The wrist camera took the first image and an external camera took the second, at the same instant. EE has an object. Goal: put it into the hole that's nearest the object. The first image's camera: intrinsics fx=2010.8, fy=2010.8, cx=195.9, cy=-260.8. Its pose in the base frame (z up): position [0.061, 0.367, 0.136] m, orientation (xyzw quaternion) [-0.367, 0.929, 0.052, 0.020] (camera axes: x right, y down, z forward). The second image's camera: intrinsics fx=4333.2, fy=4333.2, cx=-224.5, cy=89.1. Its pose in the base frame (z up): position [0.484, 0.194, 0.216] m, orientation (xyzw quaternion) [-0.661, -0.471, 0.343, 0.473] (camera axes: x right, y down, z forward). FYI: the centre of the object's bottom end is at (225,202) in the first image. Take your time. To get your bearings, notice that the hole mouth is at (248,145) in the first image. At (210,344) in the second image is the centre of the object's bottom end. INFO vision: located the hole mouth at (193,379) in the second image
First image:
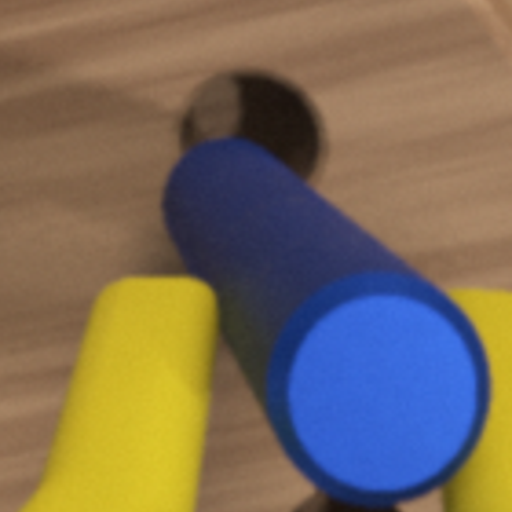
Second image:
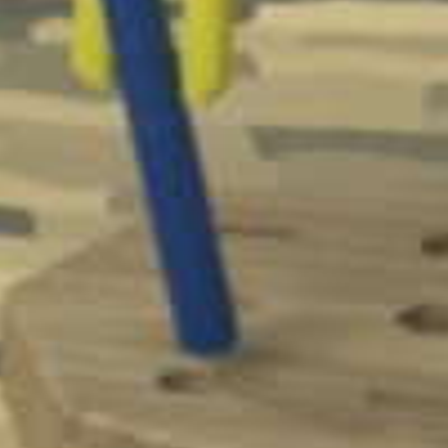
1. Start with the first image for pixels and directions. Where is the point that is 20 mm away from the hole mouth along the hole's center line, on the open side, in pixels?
(229,256)
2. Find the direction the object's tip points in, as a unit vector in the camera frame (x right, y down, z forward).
[-0.08, 0.11, 0.99]
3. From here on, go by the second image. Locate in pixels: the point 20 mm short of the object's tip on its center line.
(177,198)
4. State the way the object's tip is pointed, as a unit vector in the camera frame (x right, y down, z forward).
[0.24, 0.89, 0.40]
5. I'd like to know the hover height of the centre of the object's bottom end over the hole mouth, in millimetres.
4.0
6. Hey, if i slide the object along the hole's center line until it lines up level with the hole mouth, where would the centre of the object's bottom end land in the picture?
(209,375)
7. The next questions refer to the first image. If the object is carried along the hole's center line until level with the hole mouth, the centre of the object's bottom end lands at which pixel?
(229,181)
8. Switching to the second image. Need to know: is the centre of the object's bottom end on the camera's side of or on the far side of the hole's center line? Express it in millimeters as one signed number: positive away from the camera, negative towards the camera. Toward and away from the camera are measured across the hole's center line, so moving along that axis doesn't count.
1.6
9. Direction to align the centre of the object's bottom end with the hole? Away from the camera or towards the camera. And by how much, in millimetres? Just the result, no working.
1.6 mm towards
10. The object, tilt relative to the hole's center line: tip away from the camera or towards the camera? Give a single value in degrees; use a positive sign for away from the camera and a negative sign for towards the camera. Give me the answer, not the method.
7
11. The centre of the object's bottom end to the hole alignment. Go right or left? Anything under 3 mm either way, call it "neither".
neither
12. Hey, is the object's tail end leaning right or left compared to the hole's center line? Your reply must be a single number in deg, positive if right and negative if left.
-13
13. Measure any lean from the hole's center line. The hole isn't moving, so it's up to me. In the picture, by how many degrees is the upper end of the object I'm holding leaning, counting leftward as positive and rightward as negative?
13°
